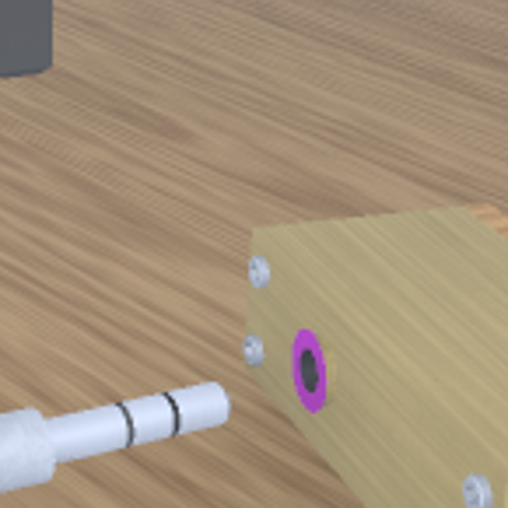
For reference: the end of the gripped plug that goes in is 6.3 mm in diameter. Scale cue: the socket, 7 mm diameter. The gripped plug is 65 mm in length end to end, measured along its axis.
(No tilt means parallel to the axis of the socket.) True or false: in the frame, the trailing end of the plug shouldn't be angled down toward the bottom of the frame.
True
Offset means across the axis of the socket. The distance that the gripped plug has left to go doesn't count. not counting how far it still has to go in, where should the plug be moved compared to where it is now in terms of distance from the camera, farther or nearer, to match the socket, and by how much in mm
farther, 9 mm
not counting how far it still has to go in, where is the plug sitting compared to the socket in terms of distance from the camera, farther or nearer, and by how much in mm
nearer, 9 mm
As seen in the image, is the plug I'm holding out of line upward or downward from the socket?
downward
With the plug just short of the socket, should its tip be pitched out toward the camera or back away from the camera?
Out toward the camera
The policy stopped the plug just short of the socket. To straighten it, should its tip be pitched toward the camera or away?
Its tip should be pitched toward the camera.
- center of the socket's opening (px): (309, 370)
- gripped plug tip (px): (222, 401)
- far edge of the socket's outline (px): (300, 371)
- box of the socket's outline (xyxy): [299, 348, 318, 393]
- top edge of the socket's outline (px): (306, 348)
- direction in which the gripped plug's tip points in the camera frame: [0.87, -0.19, 0.46]
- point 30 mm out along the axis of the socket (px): (122, 394)
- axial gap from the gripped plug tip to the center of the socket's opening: 18 mm
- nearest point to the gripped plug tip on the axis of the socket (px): (199, 384)
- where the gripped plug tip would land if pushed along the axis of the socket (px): (334, 386)
